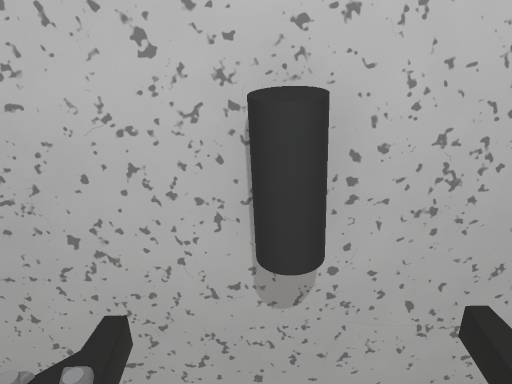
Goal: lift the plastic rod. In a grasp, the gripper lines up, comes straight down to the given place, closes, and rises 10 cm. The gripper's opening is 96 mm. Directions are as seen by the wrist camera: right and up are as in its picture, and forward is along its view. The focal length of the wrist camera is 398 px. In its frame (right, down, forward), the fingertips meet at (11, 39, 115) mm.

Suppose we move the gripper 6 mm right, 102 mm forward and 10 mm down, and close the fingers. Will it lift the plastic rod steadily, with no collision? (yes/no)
no

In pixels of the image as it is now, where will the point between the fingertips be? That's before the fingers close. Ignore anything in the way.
(287, 280)

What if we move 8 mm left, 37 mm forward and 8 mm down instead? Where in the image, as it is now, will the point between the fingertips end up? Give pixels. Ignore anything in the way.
(266, 315)
